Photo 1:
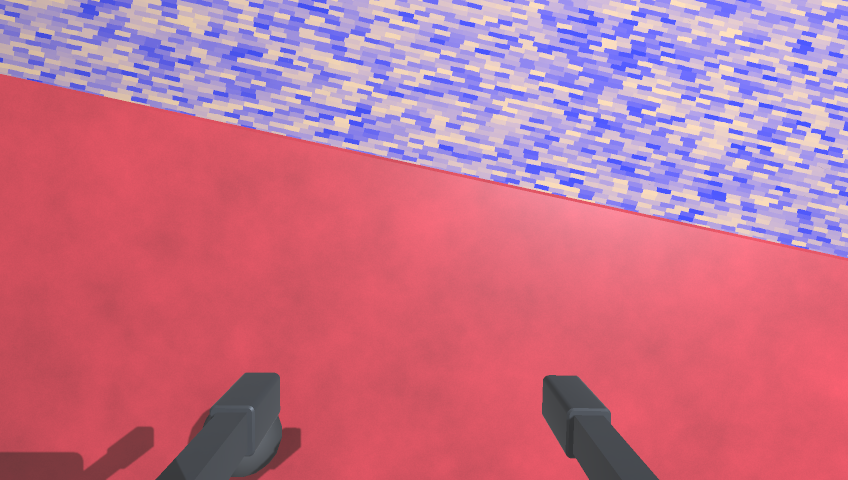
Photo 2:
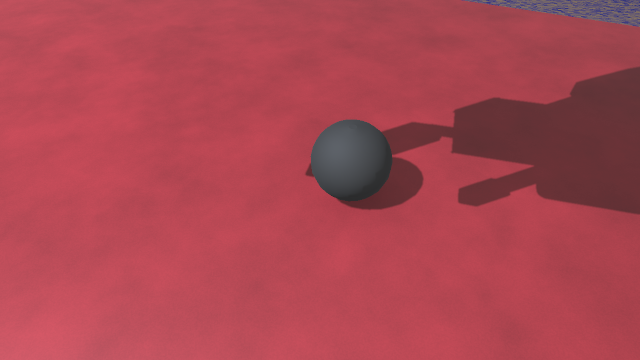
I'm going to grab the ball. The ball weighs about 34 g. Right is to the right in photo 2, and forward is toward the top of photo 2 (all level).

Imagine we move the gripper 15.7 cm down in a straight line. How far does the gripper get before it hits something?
All the way
